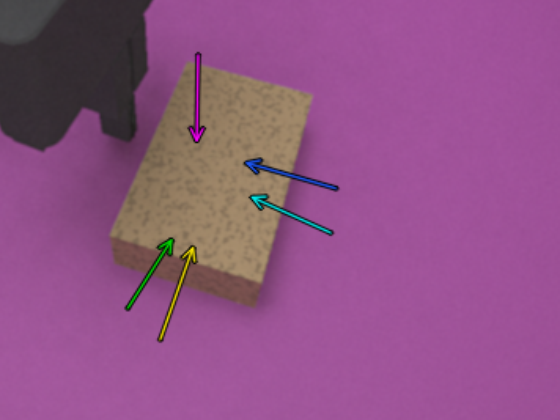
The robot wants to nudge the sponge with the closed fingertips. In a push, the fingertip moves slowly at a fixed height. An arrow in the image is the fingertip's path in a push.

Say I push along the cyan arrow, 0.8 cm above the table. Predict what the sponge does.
It slides along with almost no turn.
